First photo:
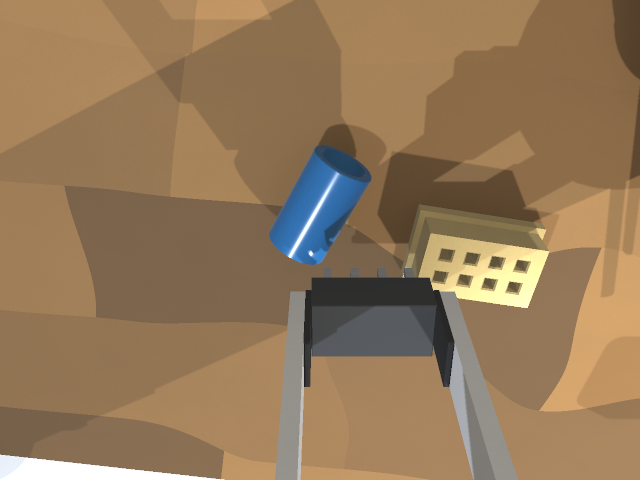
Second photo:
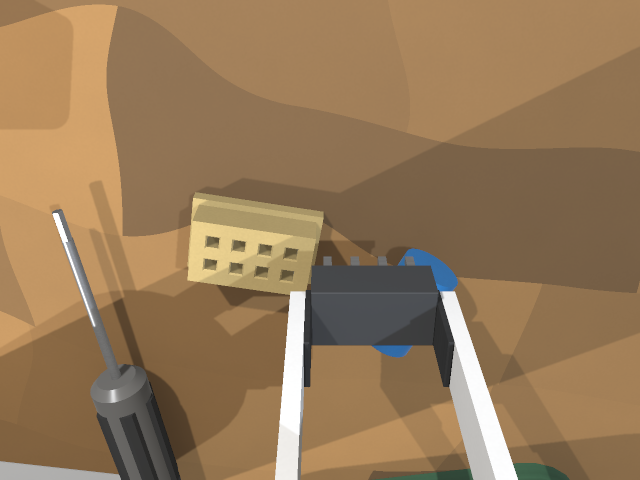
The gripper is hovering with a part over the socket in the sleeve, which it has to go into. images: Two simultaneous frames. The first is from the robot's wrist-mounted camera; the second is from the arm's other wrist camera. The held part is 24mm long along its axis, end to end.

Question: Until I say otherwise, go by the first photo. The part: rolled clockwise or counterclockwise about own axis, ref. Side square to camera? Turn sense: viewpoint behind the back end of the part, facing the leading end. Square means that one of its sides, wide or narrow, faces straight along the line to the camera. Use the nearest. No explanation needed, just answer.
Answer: clockwise
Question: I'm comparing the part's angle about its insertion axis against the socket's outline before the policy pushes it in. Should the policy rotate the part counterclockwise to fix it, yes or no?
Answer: No.
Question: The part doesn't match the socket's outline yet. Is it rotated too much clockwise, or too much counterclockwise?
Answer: It's rotated too much counterclockwise.
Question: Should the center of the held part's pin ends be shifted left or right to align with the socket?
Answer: right
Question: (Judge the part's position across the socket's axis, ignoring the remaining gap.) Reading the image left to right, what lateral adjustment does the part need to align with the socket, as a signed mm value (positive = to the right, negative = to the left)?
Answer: +34.0 mm
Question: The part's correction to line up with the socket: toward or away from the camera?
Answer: Away
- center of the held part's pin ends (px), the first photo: (367, 282)
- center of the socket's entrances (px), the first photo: (480, 271)
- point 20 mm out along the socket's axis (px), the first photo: (496, 309)
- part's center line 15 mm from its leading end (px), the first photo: (370, 311)
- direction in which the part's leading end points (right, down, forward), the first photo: [0.00, -0.46, 0.89]
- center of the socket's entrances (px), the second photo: (250, 260)
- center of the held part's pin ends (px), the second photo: (367, 271)
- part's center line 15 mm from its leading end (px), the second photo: (371, 300)
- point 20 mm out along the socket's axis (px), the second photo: (243, 296)
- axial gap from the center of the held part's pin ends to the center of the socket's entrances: 6.5 mm
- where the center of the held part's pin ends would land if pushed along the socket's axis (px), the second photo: (366, 260)
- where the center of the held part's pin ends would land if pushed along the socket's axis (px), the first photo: (365, 271)
